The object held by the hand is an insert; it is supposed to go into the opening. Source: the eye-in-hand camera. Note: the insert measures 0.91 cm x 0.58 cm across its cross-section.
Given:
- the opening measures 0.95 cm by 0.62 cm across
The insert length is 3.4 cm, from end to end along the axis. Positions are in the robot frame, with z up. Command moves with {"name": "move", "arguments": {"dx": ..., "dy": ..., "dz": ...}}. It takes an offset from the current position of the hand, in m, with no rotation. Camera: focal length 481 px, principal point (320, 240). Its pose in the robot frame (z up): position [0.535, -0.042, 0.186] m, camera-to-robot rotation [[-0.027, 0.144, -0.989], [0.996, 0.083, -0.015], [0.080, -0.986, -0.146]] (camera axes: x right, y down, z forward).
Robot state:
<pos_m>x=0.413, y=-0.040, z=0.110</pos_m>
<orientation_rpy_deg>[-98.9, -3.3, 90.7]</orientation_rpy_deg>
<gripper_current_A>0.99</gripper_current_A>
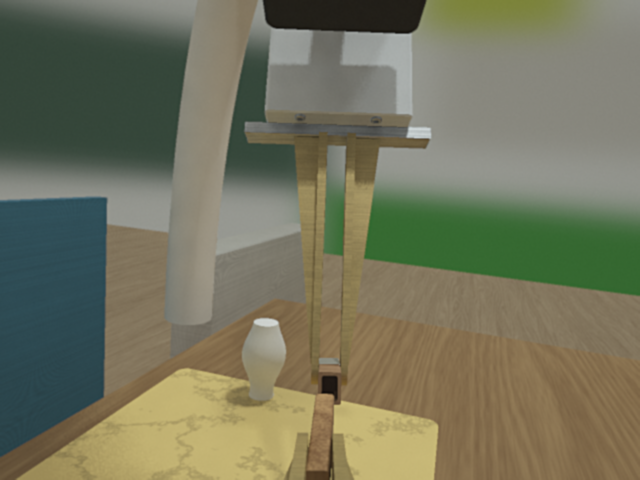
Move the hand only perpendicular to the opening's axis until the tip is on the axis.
{"name": "move", "arguments": {"dx": 0.000, "dy": 0.002, "dz": -0.001}}
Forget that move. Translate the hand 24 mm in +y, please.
{"name": "move", "arguments": {"dx": 0.000, "dy": 0.024, "dz": 0.000}}
